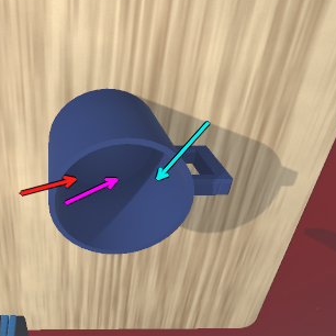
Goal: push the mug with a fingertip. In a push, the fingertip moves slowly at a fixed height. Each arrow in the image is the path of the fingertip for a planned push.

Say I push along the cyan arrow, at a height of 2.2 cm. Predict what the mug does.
It slides, and turns clockwise by about 35° (seen from above).
